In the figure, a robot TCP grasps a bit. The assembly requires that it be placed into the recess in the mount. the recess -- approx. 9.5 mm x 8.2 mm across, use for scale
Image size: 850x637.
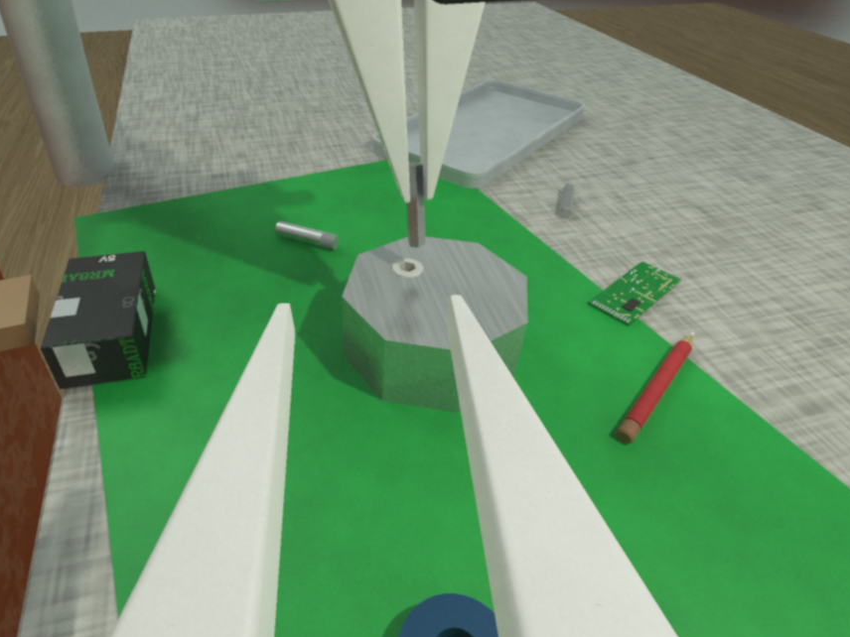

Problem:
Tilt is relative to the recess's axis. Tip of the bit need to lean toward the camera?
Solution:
No
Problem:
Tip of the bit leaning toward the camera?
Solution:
Yes
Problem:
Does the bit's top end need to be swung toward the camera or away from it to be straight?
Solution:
The top end needs to be swung toward the camera.
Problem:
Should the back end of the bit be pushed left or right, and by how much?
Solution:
Right, 6.4°
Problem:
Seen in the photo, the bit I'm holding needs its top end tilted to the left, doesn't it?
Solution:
No
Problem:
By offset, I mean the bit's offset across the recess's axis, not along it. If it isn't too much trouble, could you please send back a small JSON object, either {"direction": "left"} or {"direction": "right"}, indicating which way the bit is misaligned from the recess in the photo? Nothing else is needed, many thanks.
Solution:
{"direction": "right"}
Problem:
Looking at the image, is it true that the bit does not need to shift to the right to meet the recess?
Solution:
Yes
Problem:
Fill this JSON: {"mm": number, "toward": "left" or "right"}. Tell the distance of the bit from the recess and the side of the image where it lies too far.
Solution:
{"mm": 3.8, "toward": "right"}
